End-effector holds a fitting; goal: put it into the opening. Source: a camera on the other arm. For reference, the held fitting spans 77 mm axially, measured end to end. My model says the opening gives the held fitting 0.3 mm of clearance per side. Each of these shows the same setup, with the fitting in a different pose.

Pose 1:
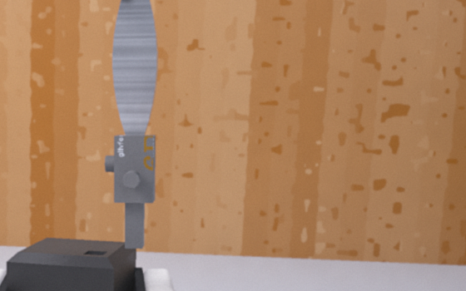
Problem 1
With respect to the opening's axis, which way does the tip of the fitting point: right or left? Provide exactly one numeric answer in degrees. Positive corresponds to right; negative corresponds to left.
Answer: 1
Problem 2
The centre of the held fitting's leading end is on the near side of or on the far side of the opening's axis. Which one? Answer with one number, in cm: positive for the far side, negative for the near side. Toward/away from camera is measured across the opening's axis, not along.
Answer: -0.3
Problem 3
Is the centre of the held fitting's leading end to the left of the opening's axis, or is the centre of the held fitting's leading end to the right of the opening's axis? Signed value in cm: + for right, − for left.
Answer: 0.9
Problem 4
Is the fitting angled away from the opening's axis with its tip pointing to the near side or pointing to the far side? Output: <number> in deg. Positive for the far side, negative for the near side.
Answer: 0
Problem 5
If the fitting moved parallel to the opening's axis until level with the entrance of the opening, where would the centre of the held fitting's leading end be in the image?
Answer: (134, 255)
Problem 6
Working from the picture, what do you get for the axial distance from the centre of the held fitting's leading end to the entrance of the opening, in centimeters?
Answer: 0.2

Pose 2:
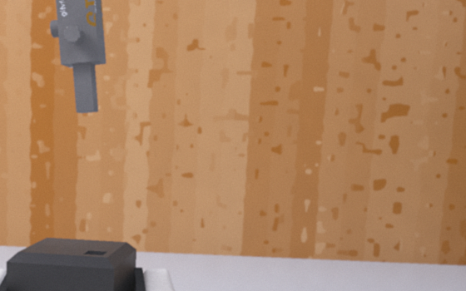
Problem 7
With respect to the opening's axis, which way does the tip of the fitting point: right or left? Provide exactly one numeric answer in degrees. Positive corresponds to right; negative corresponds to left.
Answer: 5
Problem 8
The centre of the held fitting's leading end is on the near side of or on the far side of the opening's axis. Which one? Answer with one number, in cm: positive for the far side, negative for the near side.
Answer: 0.0
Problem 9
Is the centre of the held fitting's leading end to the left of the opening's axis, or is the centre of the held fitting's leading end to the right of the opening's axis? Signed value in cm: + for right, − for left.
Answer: -0.2
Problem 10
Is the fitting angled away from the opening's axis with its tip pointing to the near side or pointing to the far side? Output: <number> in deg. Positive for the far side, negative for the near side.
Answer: -3
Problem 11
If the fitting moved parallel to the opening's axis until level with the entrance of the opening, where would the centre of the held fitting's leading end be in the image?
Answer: (86, 252)
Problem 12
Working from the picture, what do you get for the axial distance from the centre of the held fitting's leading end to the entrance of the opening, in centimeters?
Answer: 3.3

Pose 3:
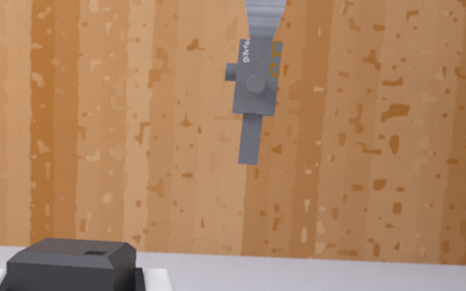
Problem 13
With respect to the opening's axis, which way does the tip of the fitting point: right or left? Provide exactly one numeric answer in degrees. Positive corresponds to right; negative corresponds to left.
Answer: -4
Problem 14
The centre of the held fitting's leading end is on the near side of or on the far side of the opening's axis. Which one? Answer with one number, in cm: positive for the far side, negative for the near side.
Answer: -0.8
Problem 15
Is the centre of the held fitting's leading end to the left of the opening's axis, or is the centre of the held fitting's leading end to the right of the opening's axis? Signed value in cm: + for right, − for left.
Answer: 3.4
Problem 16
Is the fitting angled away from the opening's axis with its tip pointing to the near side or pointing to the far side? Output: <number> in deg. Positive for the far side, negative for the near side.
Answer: -3
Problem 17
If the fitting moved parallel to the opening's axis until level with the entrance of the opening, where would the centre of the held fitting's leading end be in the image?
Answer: (242, 264)
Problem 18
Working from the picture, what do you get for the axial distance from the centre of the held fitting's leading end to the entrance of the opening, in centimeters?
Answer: 2.2

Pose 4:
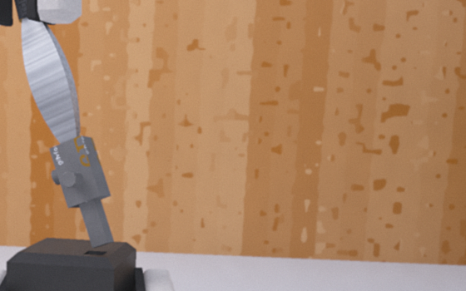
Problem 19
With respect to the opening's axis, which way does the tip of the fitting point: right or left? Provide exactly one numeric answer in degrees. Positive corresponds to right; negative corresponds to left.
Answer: 18
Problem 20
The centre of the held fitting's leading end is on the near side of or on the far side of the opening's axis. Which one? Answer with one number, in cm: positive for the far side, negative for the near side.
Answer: 0.1
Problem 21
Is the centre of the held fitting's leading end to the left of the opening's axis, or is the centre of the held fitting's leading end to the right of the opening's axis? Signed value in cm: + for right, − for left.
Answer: 0.2
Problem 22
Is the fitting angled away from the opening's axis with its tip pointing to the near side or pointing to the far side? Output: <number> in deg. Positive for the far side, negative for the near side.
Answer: -14
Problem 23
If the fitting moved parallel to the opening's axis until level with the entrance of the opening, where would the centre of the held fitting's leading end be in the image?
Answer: (103, 252)
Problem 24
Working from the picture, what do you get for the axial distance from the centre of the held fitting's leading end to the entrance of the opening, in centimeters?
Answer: 0.2

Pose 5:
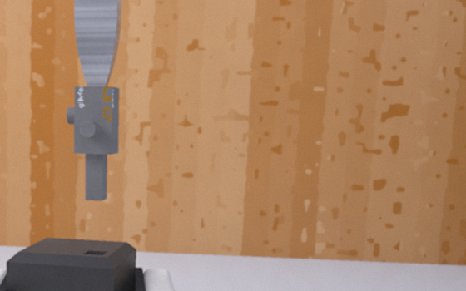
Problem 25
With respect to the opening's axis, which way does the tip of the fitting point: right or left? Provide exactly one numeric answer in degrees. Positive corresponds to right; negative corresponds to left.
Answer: 0
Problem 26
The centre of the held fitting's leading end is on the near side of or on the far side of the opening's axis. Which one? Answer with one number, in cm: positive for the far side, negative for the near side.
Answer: 0.0
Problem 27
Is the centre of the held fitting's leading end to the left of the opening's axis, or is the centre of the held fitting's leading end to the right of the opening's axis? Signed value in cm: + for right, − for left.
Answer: 0.0
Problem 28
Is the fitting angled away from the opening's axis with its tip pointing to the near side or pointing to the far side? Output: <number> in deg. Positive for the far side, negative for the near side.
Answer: 0
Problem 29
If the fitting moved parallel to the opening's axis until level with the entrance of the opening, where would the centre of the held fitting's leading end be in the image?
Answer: (95, 252)
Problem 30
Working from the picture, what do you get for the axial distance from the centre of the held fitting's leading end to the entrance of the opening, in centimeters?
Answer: 1.3

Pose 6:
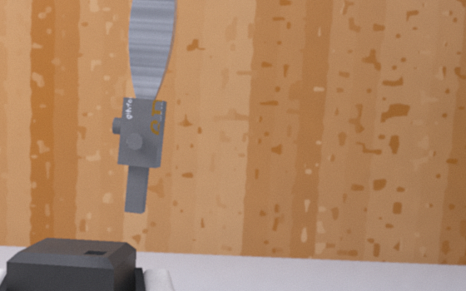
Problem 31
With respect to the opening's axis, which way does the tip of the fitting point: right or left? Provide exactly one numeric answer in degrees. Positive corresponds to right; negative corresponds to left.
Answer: -4
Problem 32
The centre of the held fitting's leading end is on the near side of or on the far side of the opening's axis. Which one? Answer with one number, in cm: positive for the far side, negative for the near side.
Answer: -0.2
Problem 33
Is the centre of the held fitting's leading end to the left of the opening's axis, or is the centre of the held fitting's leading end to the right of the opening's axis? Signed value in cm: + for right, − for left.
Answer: 0.9
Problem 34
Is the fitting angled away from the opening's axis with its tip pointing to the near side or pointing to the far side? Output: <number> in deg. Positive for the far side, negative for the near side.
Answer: 0
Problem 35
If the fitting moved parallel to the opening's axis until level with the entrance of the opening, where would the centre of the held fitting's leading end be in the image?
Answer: (133, 255)
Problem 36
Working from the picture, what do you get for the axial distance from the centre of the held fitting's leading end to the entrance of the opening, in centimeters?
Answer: 1.0

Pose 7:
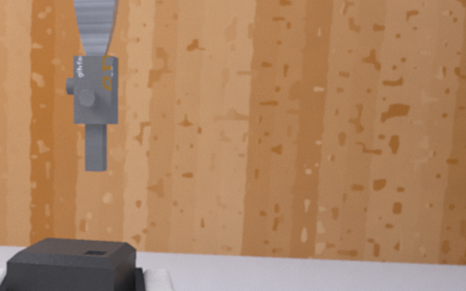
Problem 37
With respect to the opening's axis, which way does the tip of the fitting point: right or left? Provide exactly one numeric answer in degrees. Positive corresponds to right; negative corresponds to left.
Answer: 0
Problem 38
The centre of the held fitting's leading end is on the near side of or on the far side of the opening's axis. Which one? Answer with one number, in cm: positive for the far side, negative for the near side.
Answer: 0.0
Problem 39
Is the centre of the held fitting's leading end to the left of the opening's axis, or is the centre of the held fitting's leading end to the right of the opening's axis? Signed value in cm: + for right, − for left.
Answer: 0.0
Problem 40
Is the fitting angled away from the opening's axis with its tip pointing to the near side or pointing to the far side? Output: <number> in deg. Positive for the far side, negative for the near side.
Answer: 0
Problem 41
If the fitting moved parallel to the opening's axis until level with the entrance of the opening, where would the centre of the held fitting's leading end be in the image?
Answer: (95, 252)
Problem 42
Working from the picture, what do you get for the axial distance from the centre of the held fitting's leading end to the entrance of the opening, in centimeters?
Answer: 2.0

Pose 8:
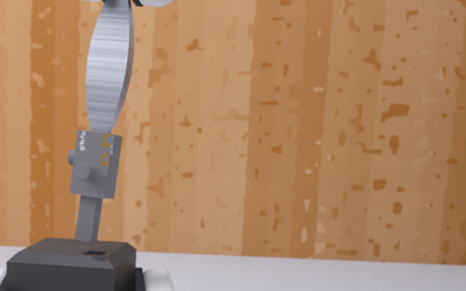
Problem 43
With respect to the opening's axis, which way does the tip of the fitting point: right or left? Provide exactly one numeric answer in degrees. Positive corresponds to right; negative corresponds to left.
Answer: -7
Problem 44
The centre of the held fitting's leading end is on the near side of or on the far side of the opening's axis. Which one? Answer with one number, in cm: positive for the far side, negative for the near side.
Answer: 0.2
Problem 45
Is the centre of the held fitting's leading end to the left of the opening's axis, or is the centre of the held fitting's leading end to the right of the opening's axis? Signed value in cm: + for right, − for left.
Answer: -0.2
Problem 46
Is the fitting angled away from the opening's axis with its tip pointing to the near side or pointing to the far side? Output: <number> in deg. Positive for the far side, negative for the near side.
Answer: -4
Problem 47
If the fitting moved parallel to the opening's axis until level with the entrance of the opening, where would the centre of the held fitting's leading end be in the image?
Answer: (85, 251)
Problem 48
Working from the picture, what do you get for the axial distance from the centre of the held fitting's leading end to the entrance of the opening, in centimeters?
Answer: 0.3
